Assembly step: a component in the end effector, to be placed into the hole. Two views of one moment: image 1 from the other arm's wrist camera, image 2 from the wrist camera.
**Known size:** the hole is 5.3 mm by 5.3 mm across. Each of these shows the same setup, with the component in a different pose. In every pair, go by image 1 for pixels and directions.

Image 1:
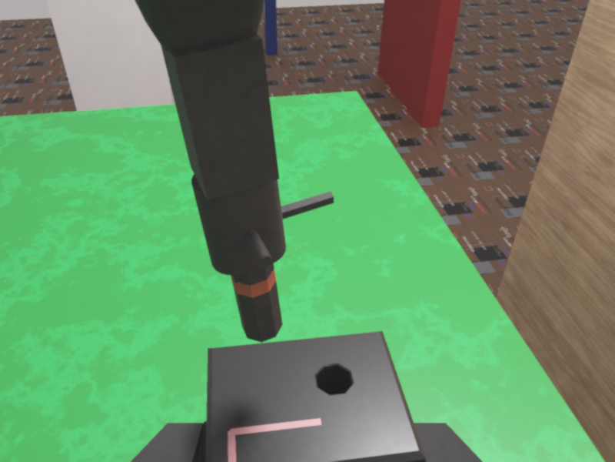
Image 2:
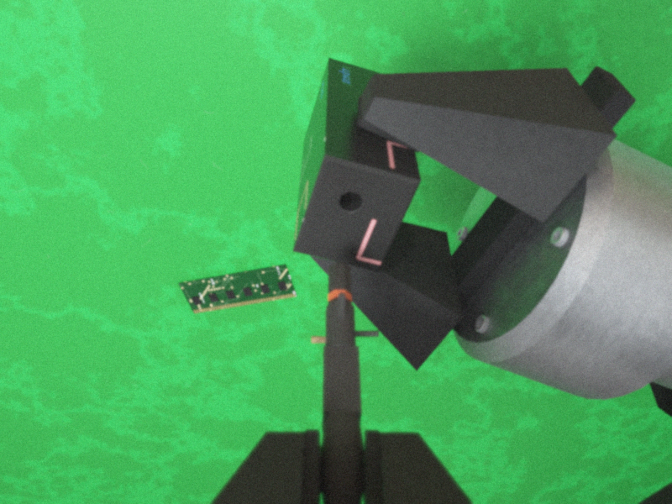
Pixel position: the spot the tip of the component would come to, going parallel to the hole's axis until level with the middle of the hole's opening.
[266, 388]

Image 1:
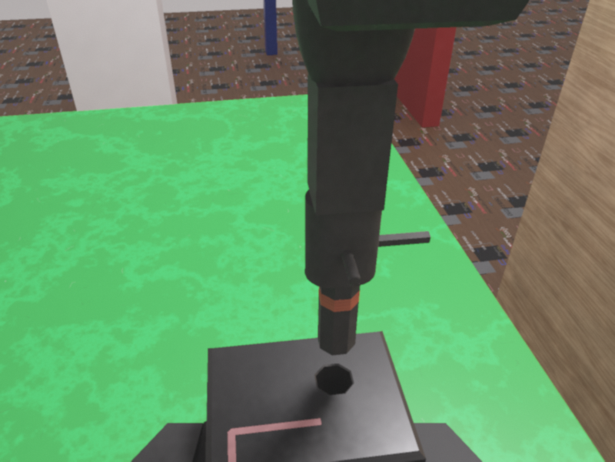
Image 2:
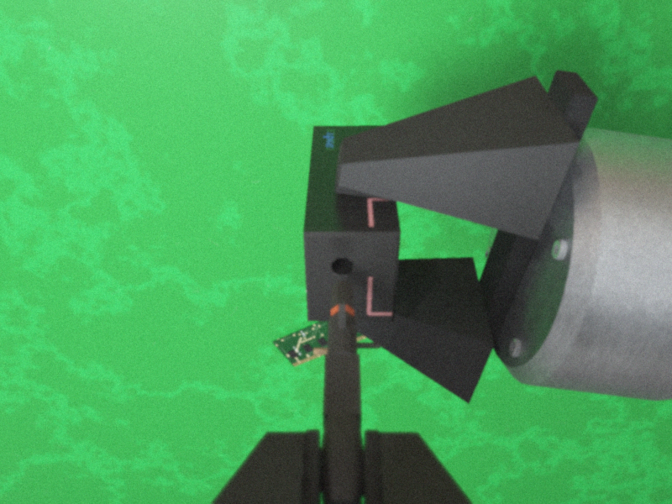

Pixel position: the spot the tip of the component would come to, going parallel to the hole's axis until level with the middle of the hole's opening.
[334, 378]
